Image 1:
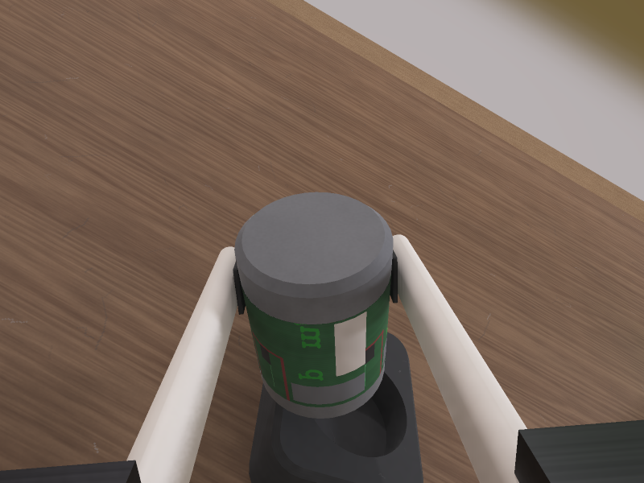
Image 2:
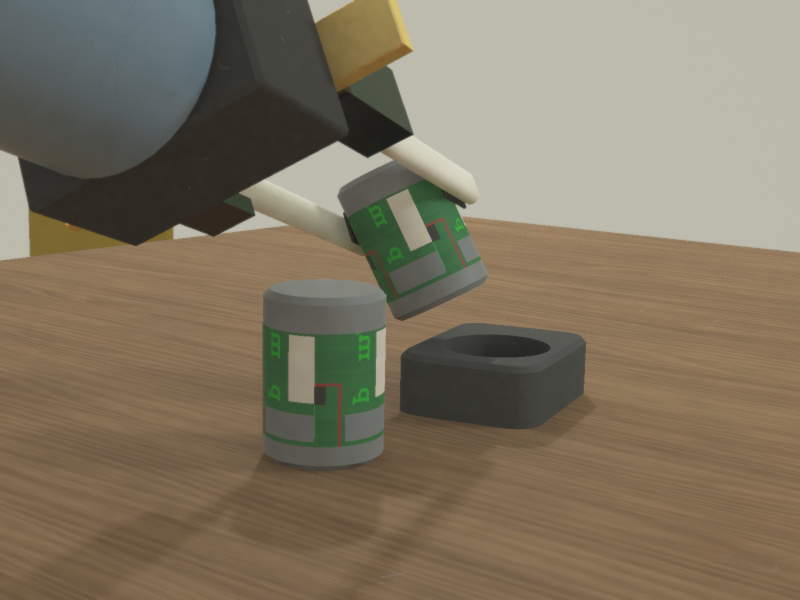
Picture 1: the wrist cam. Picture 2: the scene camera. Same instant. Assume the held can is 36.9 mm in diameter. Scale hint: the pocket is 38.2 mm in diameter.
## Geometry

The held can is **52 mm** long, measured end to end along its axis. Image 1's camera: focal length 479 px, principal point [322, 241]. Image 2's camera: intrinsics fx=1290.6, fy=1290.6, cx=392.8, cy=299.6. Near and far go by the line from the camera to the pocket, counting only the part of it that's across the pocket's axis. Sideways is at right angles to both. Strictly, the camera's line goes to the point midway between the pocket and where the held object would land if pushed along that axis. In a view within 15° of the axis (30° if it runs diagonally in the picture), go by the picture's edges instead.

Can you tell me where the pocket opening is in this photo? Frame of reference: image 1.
[357, 399]
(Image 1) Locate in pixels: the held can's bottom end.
[322, 364]
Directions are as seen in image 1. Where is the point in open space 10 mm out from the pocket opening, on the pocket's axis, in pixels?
[371, 383]
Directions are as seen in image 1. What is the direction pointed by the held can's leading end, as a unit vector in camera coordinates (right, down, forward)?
[0.04, 0.76, 0.65]
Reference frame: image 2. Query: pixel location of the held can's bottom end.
[443, 301]
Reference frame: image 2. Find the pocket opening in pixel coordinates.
[496, 345]
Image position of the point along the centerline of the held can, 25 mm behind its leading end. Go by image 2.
[413, 237]
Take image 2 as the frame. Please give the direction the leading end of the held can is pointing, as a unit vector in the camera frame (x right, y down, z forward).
[0.42, 0.91, 0.02]
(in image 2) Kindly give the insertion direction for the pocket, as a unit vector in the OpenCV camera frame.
[-0.02, 0.98, 0.18]
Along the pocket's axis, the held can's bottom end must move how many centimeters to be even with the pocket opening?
1.45 cm
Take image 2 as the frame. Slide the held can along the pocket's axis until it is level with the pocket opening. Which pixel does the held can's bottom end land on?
[442, 341]
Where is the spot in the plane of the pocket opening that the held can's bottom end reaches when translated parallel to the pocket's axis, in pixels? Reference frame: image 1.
[303, 390]
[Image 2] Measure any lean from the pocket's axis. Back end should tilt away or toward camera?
toward
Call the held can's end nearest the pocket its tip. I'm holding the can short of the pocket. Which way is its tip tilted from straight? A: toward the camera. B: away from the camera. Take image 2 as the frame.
A
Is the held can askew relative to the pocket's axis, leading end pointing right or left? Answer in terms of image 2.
Right
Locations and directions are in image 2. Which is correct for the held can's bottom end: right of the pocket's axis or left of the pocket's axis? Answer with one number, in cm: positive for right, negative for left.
-1.92
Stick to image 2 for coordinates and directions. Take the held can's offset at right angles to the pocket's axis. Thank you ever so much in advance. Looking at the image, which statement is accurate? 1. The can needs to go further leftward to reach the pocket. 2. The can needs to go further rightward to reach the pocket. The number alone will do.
2
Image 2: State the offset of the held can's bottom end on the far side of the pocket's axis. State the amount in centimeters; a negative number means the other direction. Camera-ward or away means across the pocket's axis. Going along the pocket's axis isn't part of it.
0.43
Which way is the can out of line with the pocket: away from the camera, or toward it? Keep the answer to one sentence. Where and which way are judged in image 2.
It is out of line away from the camera.
